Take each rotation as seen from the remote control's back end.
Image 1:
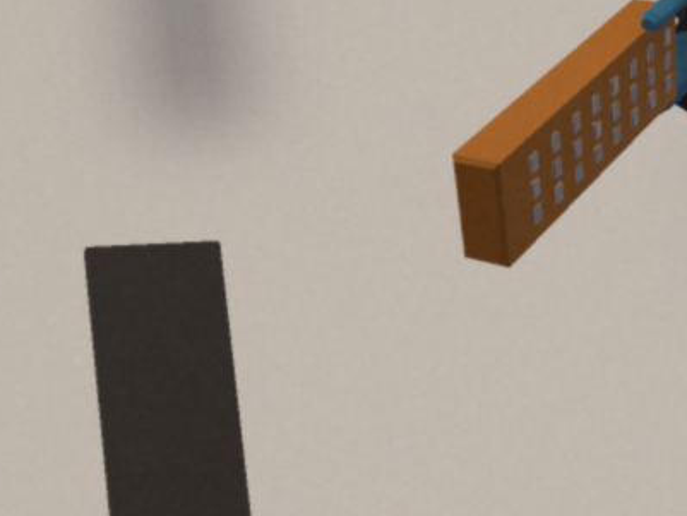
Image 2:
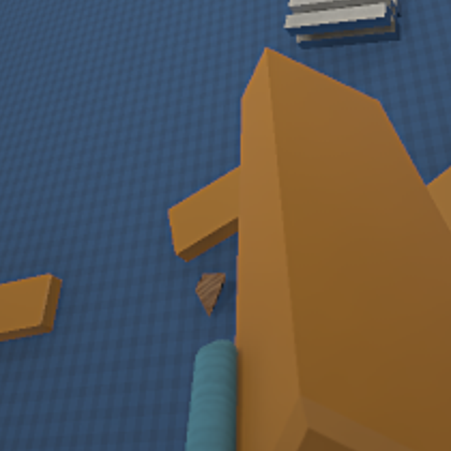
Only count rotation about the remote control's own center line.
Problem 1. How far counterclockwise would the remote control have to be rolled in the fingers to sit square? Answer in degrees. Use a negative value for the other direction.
25

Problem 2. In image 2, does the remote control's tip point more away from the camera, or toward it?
Away

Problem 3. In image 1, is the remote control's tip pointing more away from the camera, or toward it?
Toward

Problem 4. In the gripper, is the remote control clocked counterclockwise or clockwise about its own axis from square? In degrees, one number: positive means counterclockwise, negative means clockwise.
-25
